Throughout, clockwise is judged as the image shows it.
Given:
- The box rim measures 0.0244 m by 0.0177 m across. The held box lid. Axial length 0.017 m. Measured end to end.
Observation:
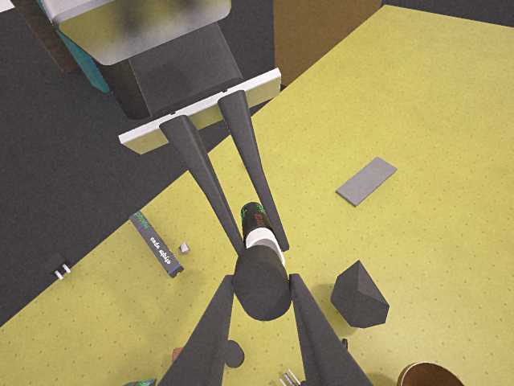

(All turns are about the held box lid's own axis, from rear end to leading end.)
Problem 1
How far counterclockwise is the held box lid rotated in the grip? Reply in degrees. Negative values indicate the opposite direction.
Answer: 26
